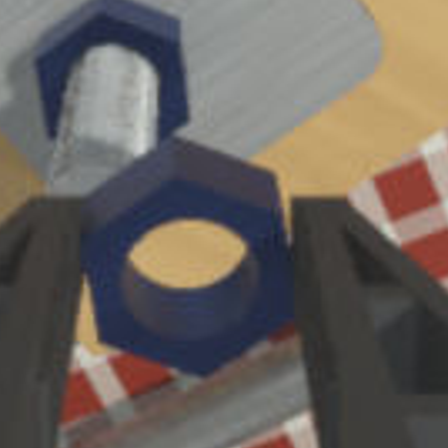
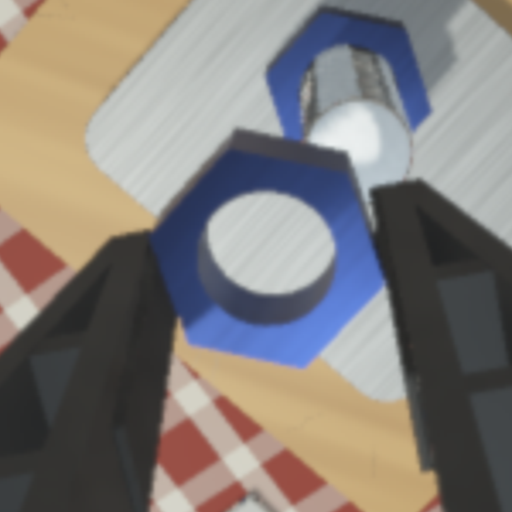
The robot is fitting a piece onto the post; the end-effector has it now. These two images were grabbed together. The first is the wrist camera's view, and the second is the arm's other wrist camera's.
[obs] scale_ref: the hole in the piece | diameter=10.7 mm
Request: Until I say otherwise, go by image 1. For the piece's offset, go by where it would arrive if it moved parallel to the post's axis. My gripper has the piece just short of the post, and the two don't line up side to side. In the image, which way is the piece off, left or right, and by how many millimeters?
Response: Right, 8 mm

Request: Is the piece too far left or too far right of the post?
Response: right

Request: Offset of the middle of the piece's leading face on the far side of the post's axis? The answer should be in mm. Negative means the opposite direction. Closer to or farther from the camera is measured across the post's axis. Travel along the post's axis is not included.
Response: -4

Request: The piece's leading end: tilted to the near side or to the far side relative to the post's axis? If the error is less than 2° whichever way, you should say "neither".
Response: neither

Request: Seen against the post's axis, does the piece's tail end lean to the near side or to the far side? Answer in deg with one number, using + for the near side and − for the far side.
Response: 0
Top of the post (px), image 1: (97, 217)
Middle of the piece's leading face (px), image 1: (186, 232)
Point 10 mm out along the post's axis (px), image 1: (90, 270)
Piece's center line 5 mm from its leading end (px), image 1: (188, 260)
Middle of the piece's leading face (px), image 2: (272, 231)
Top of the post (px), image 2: (358, 152)
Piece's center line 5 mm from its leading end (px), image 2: (269, 248)
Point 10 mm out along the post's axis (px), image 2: (363, 177)
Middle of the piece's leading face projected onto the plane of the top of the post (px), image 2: (274, 205)
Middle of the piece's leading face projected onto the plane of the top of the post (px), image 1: (186, 185)
